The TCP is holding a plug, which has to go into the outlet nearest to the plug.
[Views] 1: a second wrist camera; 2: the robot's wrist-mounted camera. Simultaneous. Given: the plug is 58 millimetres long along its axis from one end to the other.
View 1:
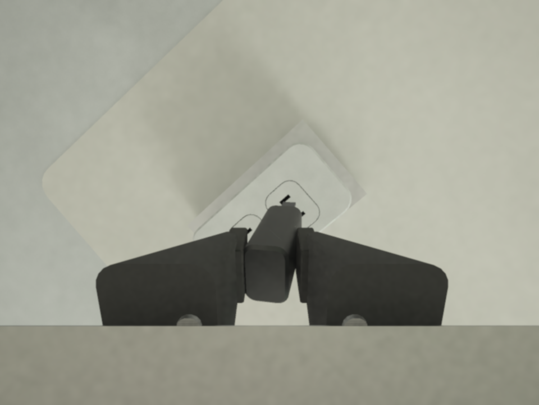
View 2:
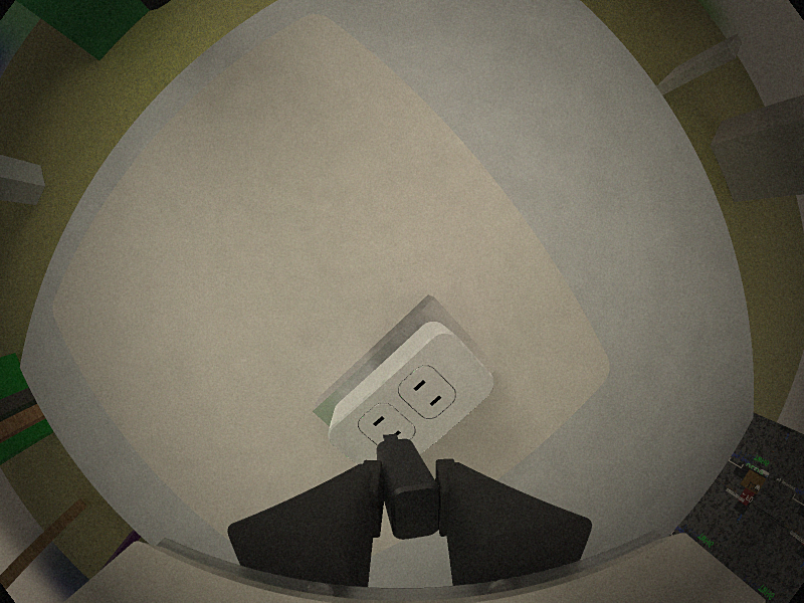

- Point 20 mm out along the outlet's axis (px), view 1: (291, 215)
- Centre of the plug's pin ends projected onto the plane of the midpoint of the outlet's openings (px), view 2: (388, 428)
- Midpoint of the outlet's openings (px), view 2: (386, 428)
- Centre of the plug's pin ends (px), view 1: (289, 214)
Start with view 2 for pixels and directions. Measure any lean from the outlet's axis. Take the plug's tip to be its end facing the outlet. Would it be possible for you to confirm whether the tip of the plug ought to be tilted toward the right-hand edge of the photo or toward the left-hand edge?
It ought to be tilted toward the right-hand edge.
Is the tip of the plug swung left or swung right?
It's swung left.
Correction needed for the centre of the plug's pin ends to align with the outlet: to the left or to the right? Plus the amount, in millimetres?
Left, 0.7 mm
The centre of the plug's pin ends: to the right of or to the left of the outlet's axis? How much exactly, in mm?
Right, 0.7 mm
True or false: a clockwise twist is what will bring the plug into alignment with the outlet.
False
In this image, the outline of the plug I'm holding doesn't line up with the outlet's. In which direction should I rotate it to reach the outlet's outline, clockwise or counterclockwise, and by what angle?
Counterclockwise, 42°.
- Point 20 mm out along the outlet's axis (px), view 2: (388, 448)
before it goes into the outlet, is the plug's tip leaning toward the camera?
no
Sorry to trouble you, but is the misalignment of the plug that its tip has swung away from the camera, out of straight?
Yes
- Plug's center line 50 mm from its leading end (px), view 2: (412, 502)
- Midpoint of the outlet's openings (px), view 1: (292, 207)
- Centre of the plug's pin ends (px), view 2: (390, 447)
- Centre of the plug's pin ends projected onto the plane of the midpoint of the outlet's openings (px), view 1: (291, 207)
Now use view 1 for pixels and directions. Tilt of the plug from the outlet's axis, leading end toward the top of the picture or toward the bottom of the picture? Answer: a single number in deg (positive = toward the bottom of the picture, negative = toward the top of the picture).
-9
